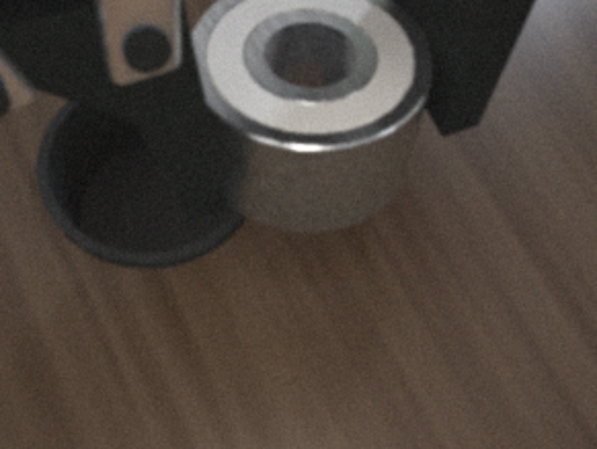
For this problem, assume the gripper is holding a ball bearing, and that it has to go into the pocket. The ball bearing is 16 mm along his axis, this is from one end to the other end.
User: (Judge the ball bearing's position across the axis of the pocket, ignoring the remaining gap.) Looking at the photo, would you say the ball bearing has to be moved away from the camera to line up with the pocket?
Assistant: Yes

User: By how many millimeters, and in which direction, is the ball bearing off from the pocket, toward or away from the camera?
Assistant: 5 mm toward the camera

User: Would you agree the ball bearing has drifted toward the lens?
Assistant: Yes

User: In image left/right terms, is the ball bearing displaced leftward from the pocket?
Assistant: No

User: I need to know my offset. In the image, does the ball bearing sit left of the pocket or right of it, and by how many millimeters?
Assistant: Right of it, 26 mm

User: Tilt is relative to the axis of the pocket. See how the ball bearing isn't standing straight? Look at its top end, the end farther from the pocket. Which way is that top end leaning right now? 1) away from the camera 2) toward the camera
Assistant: 1

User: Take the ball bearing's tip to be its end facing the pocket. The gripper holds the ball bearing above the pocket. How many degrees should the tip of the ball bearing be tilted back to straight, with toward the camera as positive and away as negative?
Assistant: -8°
